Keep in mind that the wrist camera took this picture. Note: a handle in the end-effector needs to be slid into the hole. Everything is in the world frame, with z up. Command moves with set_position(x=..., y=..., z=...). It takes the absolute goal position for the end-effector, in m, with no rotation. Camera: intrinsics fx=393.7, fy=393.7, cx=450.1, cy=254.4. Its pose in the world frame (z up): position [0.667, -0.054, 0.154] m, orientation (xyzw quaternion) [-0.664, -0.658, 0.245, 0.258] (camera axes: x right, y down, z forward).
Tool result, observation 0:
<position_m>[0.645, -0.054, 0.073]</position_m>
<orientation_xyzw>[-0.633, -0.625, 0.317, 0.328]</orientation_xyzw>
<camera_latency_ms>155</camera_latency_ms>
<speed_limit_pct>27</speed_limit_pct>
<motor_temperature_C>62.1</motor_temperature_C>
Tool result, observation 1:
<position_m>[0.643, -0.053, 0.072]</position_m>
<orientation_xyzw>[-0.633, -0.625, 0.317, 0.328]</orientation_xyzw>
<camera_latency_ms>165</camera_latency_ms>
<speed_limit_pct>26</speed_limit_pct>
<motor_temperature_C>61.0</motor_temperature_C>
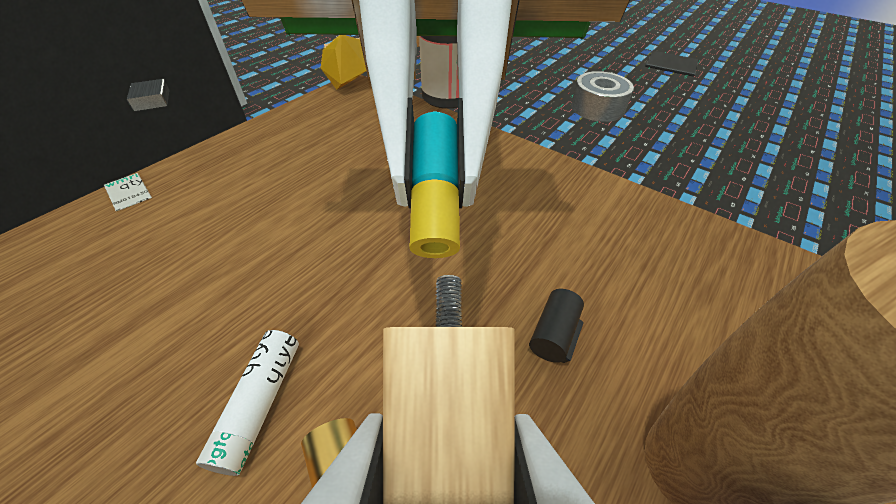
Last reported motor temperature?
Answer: 61.0 C

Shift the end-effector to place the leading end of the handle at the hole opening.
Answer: set_position(x=0.634, y=-0.056, z=0.072)

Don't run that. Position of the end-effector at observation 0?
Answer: [0.645, -0.054, 0.073]
